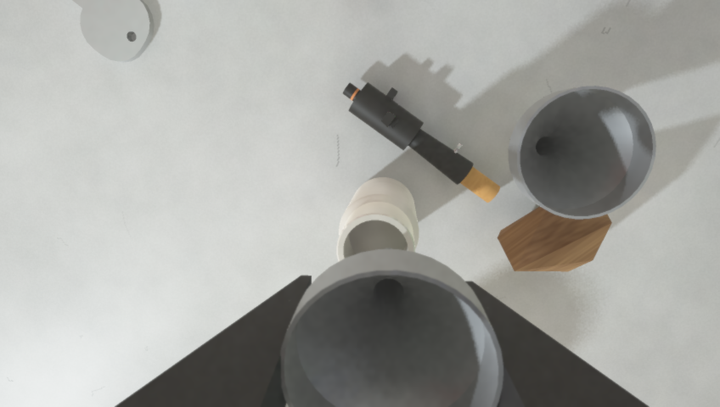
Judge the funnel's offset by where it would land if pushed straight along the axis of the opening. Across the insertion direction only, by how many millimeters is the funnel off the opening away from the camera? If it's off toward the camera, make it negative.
+1.6 mm
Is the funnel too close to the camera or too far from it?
Too far
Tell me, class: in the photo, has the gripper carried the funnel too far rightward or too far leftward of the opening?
It has carried it too far rightward.
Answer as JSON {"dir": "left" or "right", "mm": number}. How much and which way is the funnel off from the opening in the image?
{"dir": "right", "mm": 3.8}
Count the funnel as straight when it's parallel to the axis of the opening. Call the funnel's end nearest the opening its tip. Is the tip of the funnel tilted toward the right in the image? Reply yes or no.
no
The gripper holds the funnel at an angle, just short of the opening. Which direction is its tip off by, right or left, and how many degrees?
Left, 1.7 degrees
